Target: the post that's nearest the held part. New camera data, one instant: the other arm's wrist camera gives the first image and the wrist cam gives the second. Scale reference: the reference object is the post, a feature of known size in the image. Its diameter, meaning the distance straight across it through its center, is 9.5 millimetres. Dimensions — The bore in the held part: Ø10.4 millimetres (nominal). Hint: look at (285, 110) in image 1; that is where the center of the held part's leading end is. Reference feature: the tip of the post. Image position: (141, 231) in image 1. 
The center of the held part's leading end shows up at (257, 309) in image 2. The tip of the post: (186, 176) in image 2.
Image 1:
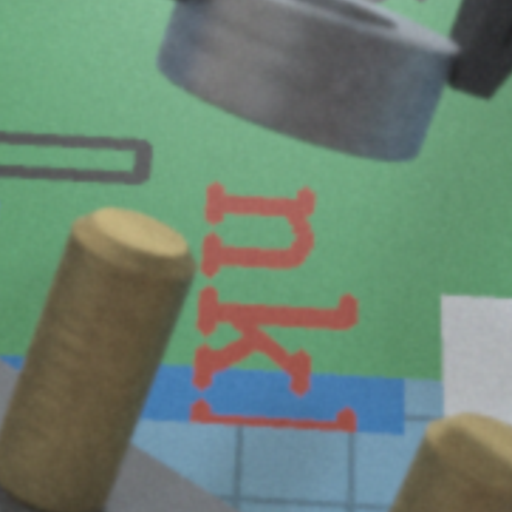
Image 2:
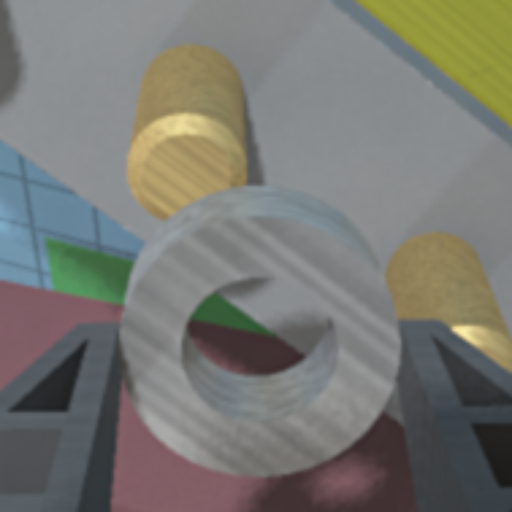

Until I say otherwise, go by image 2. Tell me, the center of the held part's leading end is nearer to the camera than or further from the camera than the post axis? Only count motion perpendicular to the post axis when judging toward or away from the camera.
Further
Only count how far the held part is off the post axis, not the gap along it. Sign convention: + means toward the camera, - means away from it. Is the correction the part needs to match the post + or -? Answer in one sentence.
The correction is +.
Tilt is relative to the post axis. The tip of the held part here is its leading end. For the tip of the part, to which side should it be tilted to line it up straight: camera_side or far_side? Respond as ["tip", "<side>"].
["tip", "camera_side"]
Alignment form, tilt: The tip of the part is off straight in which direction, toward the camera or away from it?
The tip is off straight by 5.7° away from the camera.
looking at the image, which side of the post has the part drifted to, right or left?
right
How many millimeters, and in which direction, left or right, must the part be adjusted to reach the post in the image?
5 mm, left
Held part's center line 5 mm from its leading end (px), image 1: (311, 39)
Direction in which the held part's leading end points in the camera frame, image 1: [-0.32, 0.90, 0.29]
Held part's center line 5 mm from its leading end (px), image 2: (258, 335)
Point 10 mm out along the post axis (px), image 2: (183, 226)
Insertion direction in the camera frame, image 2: [-0.02, -0.42, 0.91]
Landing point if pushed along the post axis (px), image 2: (253, 236)
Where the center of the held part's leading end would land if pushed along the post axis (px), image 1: (218, 281)
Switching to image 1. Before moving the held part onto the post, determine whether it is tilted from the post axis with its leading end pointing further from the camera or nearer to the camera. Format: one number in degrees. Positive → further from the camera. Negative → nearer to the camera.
-5.5
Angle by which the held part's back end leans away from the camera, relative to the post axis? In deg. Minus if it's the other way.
+5.5
